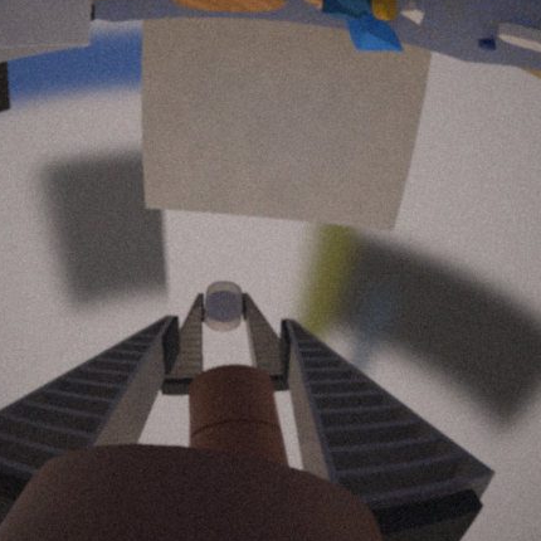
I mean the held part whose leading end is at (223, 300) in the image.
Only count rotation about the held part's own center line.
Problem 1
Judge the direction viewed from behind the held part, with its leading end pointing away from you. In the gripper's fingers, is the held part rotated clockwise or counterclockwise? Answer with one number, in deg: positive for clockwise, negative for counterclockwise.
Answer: -5.8
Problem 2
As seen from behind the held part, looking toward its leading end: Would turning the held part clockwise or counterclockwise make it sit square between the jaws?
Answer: clockwise
